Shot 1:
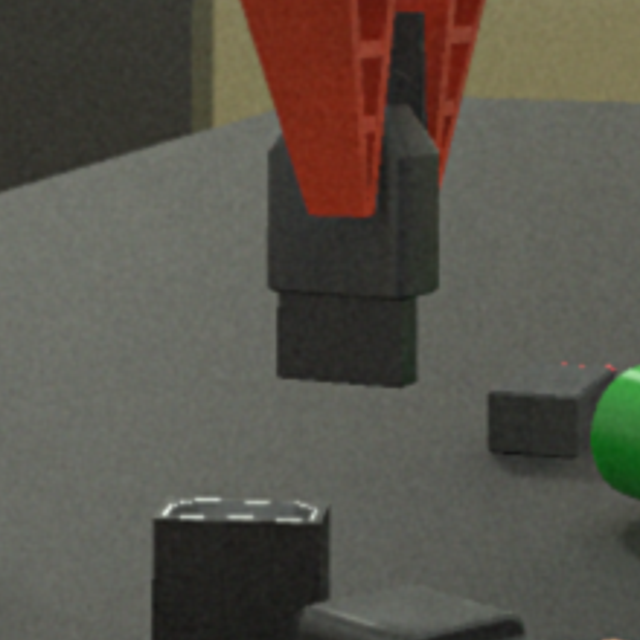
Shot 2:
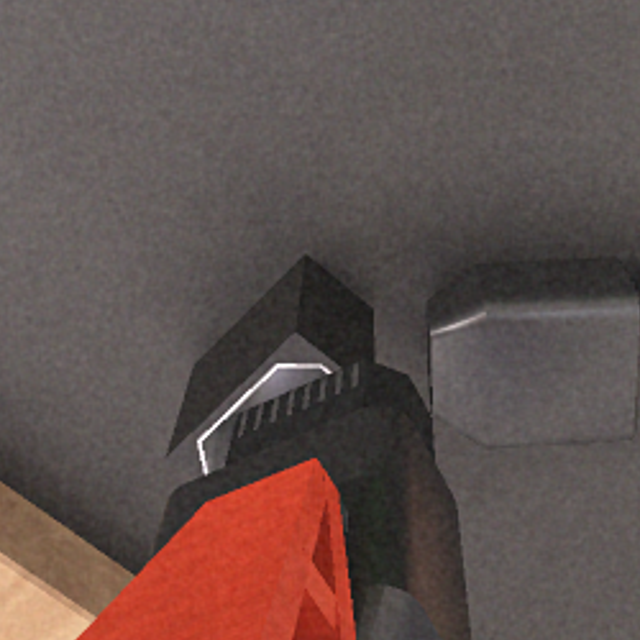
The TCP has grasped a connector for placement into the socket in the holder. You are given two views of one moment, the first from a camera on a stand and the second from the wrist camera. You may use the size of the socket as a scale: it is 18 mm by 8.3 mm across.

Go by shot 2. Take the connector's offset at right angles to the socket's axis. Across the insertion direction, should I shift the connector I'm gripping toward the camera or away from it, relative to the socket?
I should shift it away from the camera.
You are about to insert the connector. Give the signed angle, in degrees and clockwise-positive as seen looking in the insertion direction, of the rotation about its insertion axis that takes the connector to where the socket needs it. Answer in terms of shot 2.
-21°
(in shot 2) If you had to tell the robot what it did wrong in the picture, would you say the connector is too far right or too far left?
I'd say it's too far right.
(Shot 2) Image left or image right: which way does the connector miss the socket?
Image right
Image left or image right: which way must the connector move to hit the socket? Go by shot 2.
Image left
